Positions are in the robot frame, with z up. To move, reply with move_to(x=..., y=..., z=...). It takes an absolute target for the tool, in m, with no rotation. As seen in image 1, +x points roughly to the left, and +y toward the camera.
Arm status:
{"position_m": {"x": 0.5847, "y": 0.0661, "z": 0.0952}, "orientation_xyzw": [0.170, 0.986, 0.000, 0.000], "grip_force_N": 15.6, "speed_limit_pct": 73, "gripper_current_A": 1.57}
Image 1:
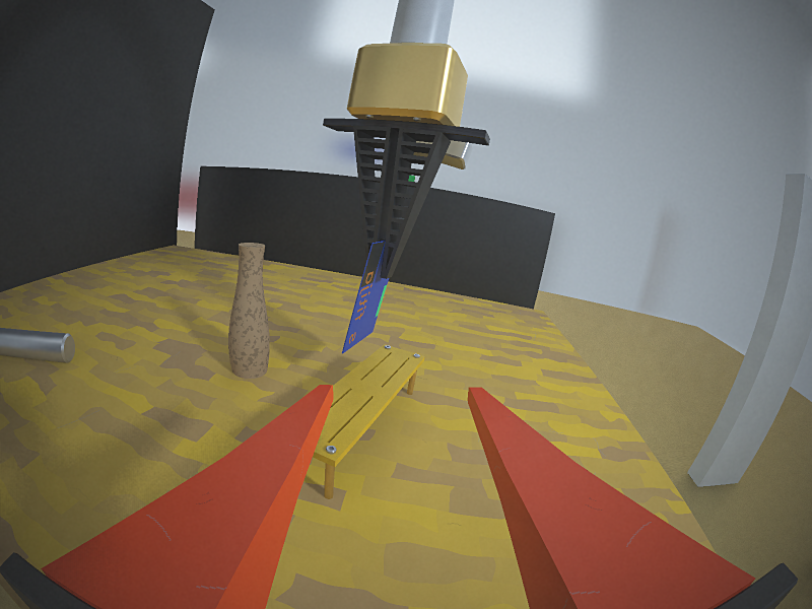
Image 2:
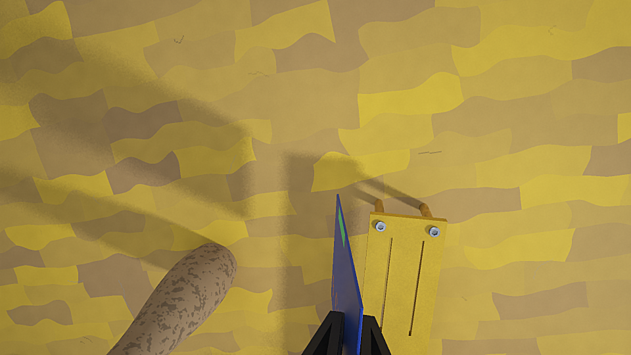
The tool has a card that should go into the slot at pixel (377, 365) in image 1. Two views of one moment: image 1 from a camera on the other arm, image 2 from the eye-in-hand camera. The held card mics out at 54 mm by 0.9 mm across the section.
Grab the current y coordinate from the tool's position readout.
0.0661 m
